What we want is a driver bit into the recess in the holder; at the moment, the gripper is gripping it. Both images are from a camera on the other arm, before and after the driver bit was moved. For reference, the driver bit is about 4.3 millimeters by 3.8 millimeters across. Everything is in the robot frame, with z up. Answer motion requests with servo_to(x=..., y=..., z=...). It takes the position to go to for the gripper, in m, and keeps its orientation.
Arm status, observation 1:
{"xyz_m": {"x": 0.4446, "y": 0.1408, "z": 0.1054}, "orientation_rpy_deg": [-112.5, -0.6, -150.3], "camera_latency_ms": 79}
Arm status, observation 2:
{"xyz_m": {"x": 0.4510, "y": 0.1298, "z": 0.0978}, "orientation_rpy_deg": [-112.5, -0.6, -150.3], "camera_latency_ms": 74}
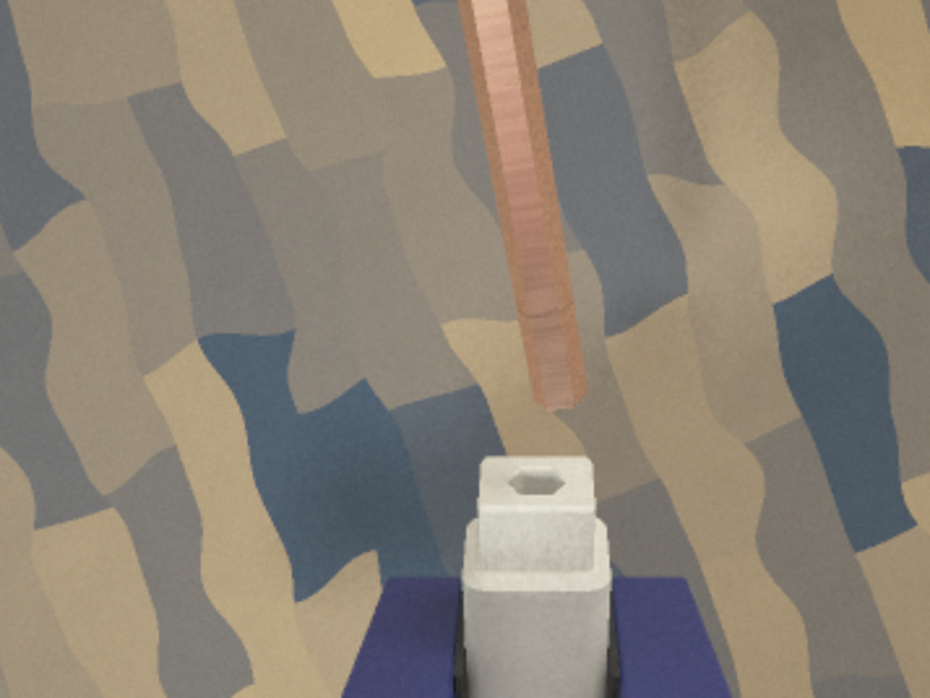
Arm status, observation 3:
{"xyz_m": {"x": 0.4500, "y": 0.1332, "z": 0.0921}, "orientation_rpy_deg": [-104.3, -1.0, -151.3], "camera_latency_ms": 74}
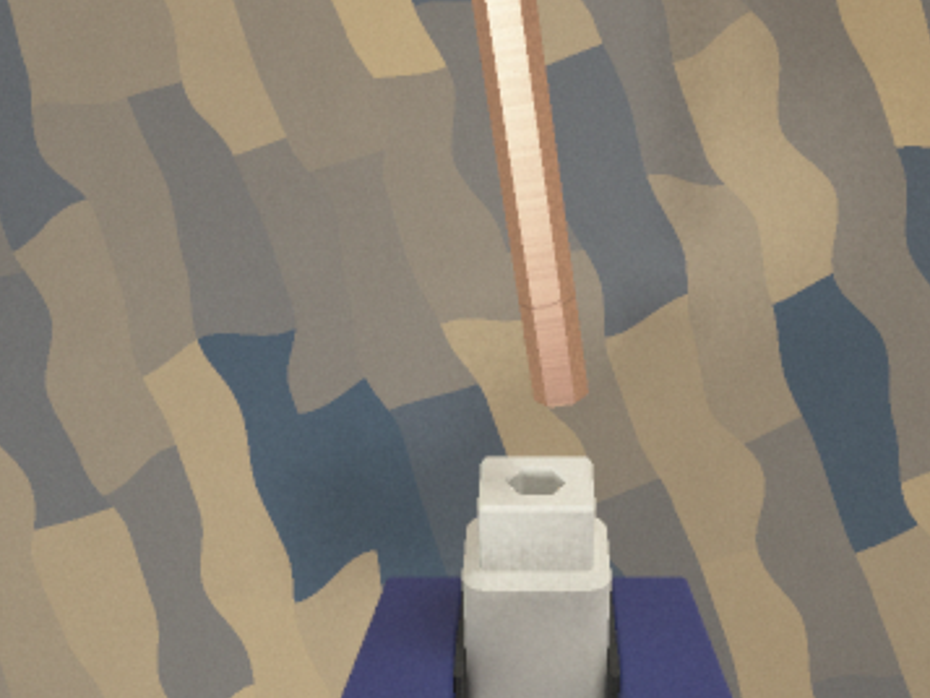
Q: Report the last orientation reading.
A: [-104.3, -1.0, -151.3]
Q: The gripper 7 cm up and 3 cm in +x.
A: servo_to(x=0.4800, y=0.1332, z=0.1621)
